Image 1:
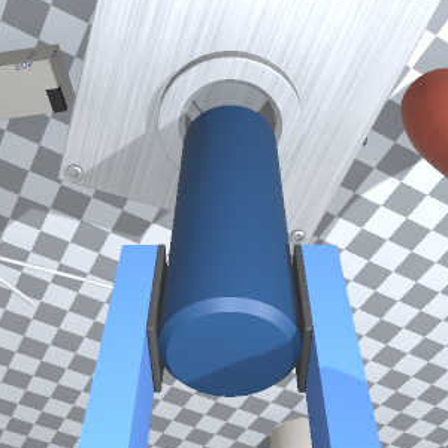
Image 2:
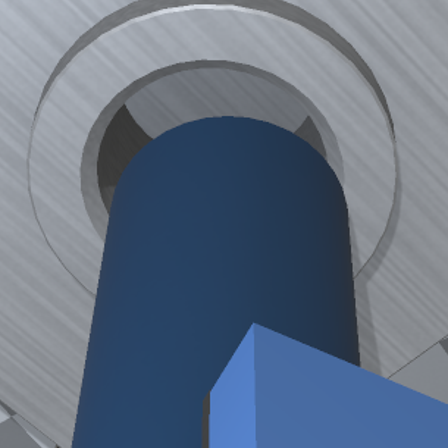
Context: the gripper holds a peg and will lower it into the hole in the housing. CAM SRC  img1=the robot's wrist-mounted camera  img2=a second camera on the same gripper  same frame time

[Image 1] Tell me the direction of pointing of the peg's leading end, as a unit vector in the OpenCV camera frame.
[0.00, -0.59, 0.80]
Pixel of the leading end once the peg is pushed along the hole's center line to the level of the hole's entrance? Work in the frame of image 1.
[229, 135]
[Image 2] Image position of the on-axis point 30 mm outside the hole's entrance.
[204, 310]
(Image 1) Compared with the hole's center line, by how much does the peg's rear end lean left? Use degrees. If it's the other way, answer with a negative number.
0
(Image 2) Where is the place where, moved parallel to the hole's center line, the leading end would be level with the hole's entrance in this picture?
[230, 192]
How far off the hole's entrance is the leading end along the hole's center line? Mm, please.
6.3 mm
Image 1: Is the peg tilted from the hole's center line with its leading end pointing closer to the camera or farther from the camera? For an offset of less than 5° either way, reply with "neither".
neither
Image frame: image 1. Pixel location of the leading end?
[229, 144]
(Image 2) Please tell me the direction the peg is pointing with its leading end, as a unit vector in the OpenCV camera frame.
[0.02, -0.60, 0.80]
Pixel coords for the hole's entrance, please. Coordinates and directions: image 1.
[230, 128]
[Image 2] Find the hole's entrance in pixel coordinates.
[212, 183]
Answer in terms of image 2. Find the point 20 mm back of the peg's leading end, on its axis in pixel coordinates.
[226, 302]
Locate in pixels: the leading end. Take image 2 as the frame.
[229, 217]
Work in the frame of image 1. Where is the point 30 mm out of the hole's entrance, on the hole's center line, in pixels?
[230, 176]
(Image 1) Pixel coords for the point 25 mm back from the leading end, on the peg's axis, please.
[229, 187]
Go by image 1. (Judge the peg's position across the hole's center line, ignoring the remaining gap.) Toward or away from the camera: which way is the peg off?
Away from the camera
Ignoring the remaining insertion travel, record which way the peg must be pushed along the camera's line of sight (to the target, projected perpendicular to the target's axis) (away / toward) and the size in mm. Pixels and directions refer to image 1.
Toward, 2.7 mm
